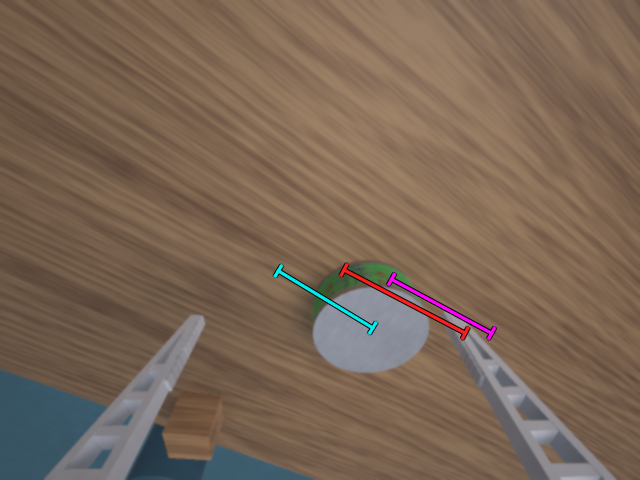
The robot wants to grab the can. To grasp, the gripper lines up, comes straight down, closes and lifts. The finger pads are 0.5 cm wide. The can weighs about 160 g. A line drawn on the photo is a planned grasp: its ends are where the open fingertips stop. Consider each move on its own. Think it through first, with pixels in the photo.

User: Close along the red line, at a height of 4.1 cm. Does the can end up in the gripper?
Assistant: Open fingertips: (344, 269) and (465, 333)
Way in: clear.
Between the pads: nothing. They close 0.6 cm short of it.
Answer: No.

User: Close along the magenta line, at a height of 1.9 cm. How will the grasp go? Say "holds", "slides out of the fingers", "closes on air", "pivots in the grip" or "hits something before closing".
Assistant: Open fingertips: (391, 279) and (491, 333)
Way in: a finger hits the can at (393, 294).
Answer: hits something before closing
